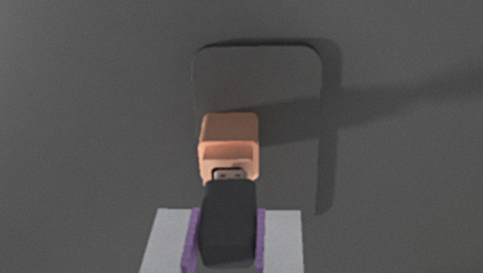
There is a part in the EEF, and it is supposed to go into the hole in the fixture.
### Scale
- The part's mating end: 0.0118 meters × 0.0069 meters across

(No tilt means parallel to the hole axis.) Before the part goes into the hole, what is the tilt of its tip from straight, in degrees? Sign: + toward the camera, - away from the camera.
-2°
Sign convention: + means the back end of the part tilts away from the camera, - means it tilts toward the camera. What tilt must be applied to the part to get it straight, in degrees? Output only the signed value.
+2
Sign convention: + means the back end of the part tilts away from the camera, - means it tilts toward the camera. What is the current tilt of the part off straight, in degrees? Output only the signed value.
-2
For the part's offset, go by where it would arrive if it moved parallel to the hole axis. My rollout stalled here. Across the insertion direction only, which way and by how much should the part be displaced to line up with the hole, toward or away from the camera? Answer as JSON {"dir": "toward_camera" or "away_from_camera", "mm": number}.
{"dir": "away_from_camera", "mm": 1.2}
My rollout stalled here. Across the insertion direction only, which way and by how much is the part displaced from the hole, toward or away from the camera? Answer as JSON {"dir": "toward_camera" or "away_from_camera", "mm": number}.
{"dir": "toward_camera", "mm": 1.2}
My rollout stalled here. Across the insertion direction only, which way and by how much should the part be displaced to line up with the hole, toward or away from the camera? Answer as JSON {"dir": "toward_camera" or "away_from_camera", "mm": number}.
{"dir": "away_from_camera", "mm": 1.2}
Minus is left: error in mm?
1.2 mm
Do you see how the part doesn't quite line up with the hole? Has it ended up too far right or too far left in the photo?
It's ended up too far right.
